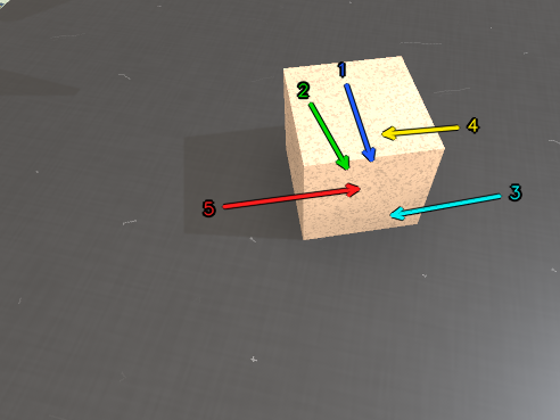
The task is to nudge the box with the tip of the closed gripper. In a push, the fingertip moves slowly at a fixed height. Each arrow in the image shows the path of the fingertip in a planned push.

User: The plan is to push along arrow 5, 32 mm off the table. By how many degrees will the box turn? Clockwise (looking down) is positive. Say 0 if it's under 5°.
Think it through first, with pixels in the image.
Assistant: The push goes from (224, 206) to (357, 189).
In the image, it goes mostly right.
The center of mass is at (352, 148).
The push's line passes below the center of mass.
Pushing right, below the center of mass, turns it counterclockwise.
Answer: -35
